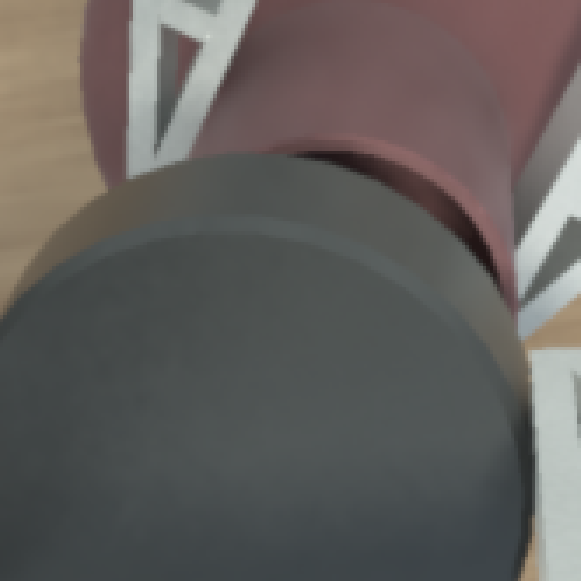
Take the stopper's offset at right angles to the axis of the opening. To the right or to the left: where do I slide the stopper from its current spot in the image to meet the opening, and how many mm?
To the right, 4.3 mm

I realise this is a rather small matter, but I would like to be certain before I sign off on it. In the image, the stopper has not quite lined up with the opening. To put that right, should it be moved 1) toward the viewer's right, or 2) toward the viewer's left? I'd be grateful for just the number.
1

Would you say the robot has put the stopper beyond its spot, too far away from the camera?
No

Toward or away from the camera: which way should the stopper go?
Away from the camera

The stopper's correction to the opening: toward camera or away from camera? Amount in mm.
Away from camera, 2.3 mm.

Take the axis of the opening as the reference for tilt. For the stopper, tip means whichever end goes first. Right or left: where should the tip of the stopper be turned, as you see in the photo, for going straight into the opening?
left

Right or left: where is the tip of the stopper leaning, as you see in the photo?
right
